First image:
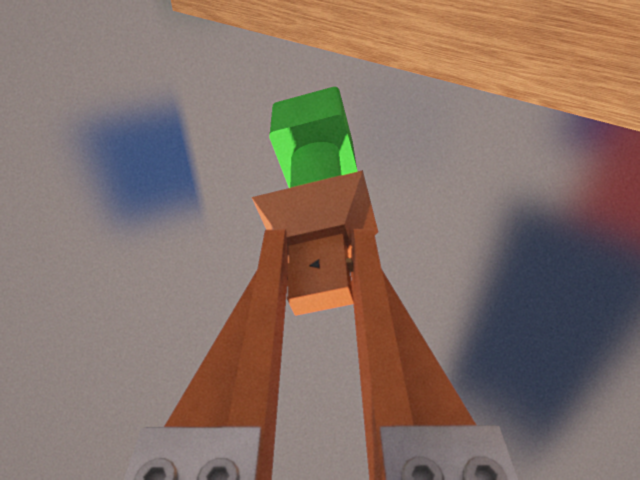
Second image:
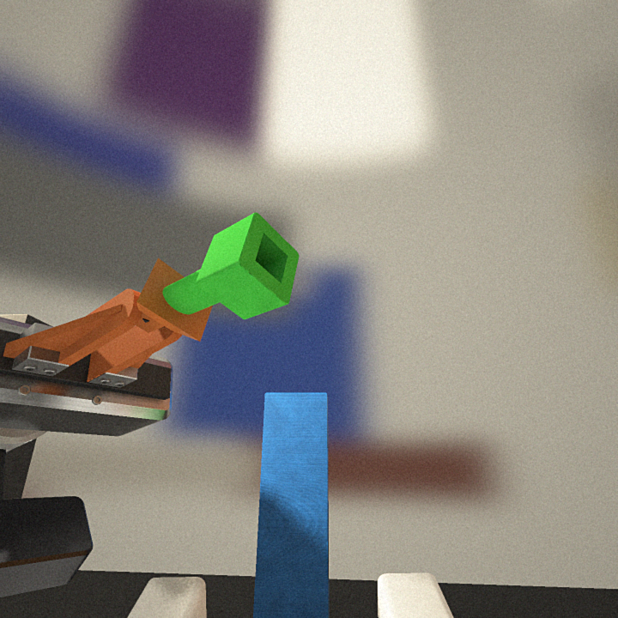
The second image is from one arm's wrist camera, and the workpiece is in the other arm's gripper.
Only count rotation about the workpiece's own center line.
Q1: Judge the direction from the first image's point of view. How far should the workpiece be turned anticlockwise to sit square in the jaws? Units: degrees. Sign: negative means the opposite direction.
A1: -15
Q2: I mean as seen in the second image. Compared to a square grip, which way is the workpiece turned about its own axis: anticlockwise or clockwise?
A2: Clockwise
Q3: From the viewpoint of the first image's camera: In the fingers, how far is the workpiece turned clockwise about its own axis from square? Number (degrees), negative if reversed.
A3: -15
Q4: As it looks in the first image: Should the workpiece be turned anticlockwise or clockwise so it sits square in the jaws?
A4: Clockwise
